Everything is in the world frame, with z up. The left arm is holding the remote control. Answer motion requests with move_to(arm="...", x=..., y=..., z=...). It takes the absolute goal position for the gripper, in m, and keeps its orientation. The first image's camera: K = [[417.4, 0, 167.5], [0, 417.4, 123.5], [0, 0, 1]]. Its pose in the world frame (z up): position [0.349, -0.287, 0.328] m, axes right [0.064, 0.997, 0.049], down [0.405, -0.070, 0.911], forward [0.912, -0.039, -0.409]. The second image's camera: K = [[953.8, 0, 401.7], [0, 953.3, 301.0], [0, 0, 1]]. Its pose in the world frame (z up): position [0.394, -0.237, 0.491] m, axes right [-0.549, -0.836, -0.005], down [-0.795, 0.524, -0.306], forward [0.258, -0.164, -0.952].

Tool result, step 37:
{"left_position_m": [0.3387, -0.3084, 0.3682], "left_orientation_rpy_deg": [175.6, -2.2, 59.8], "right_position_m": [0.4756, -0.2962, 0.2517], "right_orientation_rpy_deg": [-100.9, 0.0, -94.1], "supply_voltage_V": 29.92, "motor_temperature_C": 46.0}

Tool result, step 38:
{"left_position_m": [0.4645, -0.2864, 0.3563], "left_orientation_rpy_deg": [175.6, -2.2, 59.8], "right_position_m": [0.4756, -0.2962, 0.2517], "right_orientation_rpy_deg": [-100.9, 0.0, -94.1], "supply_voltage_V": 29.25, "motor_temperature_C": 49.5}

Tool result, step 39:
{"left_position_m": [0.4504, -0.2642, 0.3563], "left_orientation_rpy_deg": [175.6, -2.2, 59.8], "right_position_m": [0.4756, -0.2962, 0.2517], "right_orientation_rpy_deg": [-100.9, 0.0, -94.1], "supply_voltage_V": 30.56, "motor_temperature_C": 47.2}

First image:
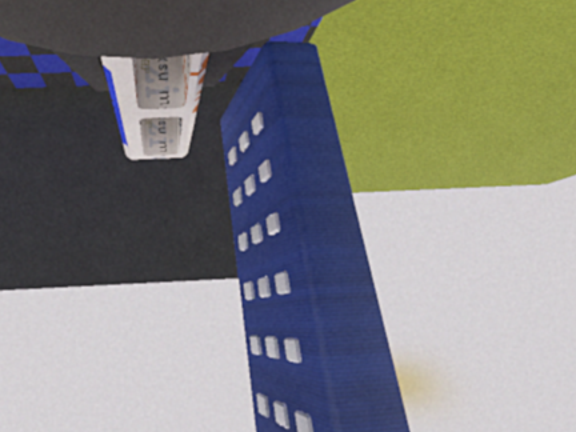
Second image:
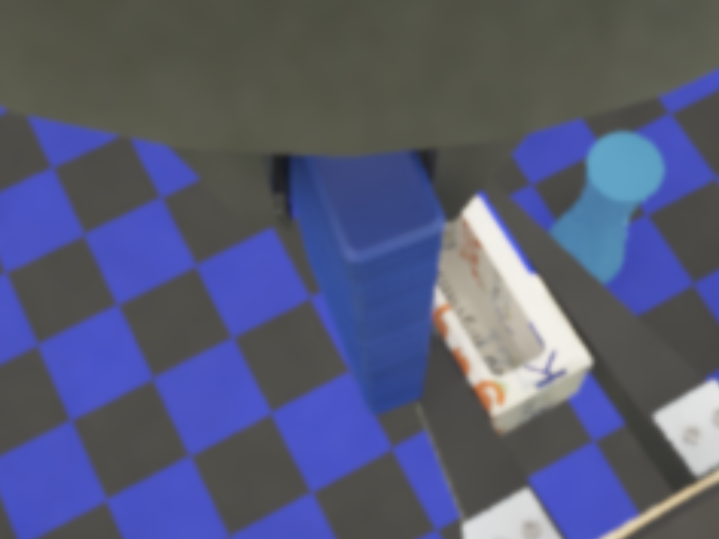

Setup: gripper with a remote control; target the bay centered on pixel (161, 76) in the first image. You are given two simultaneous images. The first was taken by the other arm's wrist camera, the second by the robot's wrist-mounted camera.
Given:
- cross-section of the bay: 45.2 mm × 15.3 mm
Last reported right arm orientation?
[-100.9, 0.0, -94.1]

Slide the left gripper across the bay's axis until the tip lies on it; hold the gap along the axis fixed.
move_to(arm="left", x=0.4436, y=-0.2918, z=0.3566)
